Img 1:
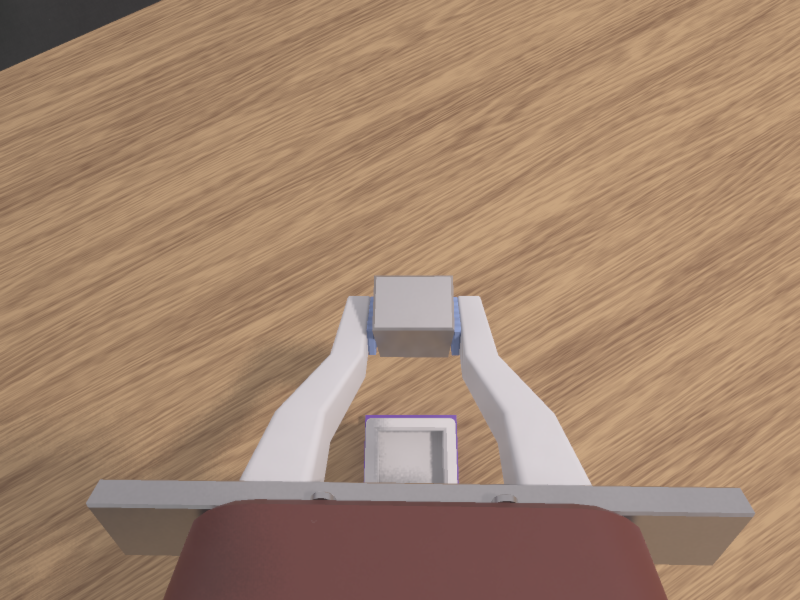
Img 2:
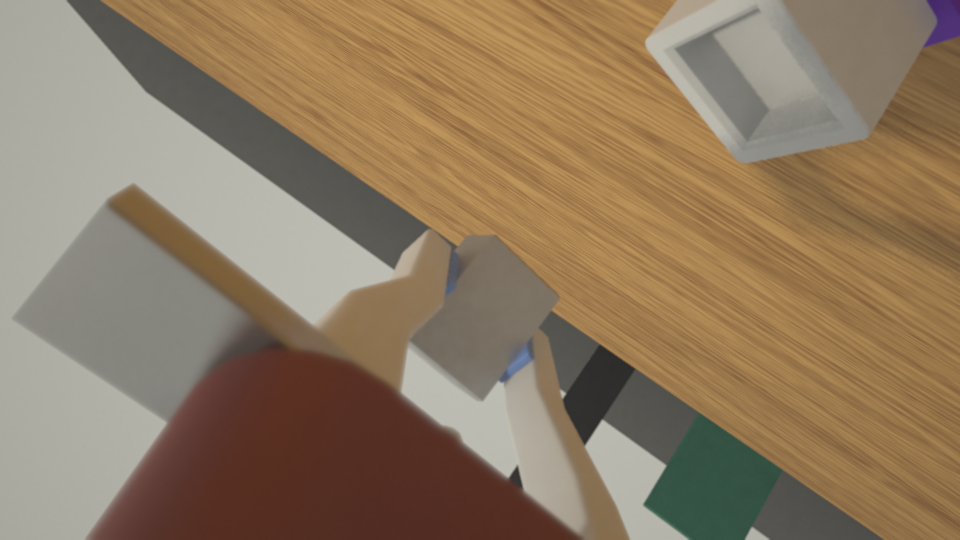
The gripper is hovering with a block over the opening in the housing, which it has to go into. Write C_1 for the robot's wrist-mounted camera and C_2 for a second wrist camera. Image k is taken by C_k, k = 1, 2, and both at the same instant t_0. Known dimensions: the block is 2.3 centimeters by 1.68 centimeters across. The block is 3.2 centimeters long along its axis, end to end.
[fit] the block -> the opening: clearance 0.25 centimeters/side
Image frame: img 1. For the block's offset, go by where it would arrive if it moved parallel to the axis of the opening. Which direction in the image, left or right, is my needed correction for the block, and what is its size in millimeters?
Left, 1.8 mm
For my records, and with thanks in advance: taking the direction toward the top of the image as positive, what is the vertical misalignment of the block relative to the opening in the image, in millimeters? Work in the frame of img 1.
+41.3 mm
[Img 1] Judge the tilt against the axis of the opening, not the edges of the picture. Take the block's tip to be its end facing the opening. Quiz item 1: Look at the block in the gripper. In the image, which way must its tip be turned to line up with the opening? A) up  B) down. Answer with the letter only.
A
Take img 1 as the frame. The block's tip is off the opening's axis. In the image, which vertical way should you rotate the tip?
Up
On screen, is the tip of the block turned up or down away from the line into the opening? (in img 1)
down
